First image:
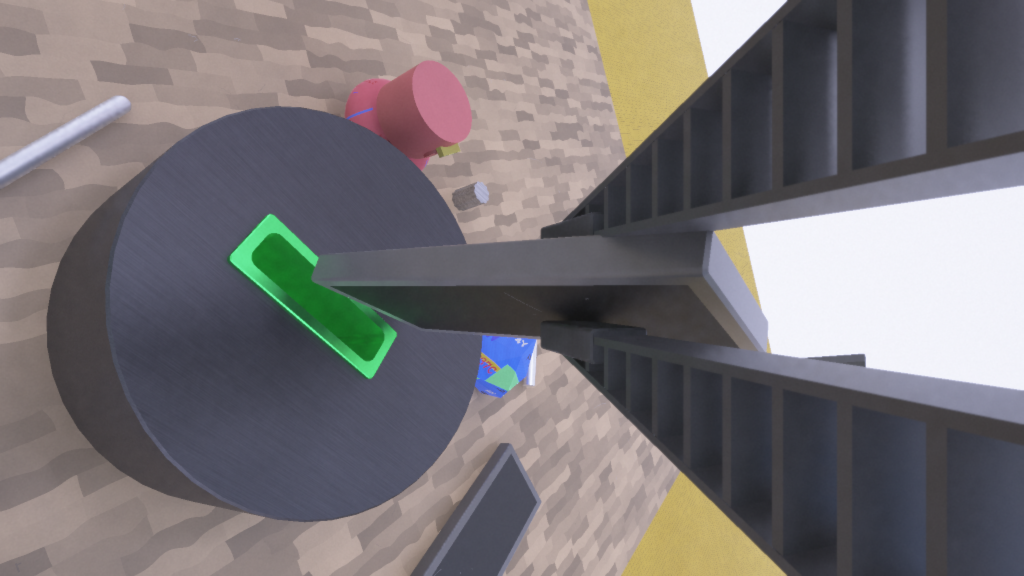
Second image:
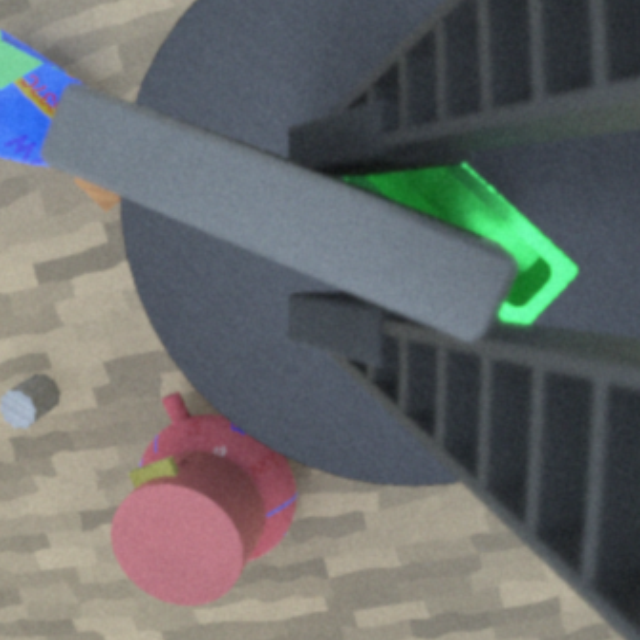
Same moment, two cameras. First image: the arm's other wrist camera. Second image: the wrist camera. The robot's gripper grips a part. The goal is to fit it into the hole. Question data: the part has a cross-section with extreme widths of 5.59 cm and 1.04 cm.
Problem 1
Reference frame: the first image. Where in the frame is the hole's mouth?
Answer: [324, 300]
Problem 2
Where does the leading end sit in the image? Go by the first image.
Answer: [375, 296]
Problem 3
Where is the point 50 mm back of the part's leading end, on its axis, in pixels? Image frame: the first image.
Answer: [473, 297]
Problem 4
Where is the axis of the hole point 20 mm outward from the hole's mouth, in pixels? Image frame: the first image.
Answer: [357, 292]
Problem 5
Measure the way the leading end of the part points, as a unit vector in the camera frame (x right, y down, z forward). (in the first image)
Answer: [-0.79, 0.00, 0.61]
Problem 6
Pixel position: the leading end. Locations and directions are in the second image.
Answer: [392, 221]
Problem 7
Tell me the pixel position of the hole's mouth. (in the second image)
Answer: [452, 214]
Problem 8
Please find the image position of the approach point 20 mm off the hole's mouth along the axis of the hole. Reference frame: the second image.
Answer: [448, 226]
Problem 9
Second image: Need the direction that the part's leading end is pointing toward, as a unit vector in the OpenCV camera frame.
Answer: [0.27, 0.00, 0.96]
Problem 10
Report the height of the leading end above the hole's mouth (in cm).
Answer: 1.16 cm
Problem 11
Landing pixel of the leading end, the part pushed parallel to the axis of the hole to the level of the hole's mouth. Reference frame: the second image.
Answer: [397, 214]
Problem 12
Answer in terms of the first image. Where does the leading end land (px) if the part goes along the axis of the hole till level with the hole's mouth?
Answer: [357, 300]
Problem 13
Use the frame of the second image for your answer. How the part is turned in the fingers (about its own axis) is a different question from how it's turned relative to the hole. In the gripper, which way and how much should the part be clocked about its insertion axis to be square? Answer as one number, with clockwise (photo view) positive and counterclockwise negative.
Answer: -22°
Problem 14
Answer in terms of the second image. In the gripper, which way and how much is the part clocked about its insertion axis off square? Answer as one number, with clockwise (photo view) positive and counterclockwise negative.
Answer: 22°
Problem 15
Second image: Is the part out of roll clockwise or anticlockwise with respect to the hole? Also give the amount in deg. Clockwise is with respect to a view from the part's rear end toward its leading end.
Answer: Anticlockwise, 20 deg
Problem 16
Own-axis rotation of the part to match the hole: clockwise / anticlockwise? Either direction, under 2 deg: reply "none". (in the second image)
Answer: Clockwise
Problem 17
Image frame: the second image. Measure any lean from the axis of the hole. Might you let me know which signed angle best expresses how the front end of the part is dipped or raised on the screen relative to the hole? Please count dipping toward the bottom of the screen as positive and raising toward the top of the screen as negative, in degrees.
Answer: +9°
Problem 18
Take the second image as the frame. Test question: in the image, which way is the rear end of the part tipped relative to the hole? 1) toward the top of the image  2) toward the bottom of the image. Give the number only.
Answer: 1
